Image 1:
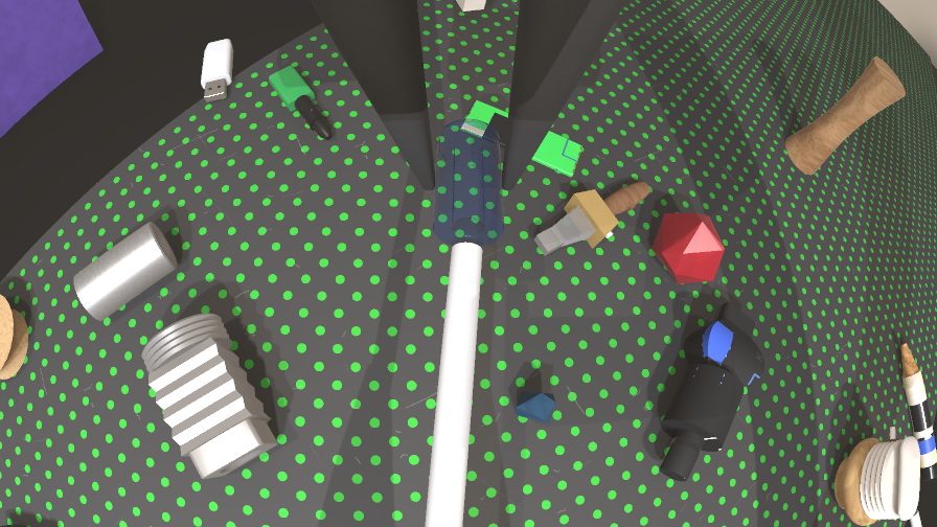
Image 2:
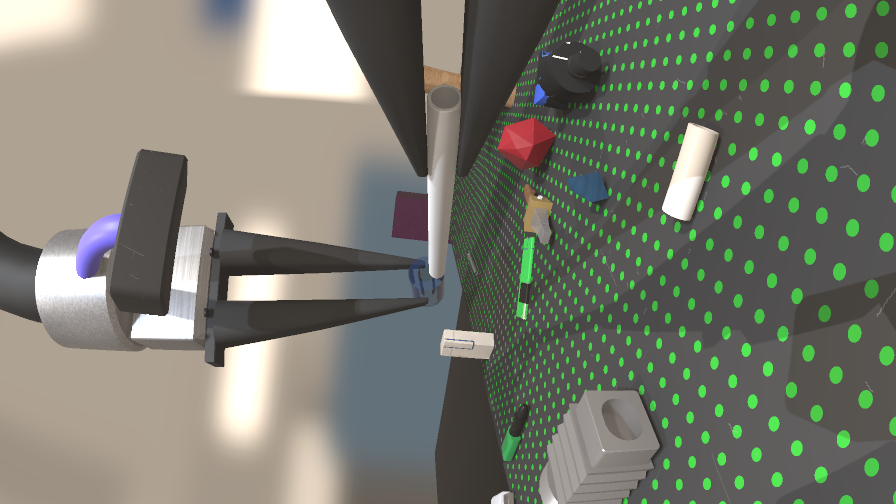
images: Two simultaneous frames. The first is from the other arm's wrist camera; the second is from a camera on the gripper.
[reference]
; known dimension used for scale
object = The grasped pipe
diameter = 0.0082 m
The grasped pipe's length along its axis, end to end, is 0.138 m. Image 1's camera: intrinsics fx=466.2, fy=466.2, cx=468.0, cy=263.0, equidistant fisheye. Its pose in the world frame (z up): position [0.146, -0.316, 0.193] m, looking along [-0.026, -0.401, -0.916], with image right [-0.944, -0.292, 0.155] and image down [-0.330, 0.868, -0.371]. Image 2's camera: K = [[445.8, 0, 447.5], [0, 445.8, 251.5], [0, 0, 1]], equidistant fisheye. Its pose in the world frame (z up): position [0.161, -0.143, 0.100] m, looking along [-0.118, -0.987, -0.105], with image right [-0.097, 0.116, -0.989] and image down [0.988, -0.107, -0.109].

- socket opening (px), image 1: (468, 228)
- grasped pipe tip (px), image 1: (467, 250)
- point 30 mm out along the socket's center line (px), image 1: (468, 338)
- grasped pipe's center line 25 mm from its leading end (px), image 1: (459, 339)
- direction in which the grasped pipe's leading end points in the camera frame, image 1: [0.07, -0.88, 0.47]
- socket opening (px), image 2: (426, 273)
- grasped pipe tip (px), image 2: (436, 270)
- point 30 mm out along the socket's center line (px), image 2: (423, 250)
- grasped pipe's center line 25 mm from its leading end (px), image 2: (437, 255)
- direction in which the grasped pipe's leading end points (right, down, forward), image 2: [-0.04, 0.32, 0.95]
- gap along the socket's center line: 3.2 mm
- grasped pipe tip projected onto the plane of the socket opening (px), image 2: (437, 272)
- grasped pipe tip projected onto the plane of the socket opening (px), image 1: (467, 240)
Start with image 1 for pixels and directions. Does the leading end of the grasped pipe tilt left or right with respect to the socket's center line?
right
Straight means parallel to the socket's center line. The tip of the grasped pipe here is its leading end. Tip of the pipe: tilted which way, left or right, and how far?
4° to the right
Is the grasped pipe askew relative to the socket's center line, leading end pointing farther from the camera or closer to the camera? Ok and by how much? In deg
1 degree closer
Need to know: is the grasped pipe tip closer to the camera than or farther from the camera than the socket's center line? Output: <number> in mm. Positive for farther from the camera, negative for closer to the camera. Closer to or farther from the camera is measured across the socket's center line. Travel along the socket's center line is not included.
5.5
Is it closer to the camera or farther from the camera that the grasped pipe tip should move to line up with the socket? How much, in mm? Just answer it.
5.5 mm closer
